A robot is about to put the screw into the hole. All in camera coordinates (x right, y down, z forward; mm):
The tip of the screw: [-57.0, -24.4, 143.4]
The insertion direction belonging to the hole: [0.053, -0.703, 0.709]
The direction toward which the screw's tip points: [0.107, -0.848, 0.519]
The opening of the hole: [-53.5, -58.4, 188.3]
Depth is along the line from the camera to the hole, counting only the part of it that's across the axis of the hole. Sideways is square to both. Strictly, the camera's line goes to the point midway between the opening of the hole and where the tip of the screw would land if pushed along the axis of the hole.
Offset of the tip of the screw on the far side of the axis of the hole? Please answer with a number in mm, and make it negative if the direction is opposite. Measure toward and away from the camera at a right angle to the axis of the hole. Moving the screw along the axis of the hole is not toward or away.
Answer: -5.7
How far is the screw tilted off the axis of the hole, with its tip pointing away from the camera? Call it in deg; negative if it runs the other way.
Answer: -13
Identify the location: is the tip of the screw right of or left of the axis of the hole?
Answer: left
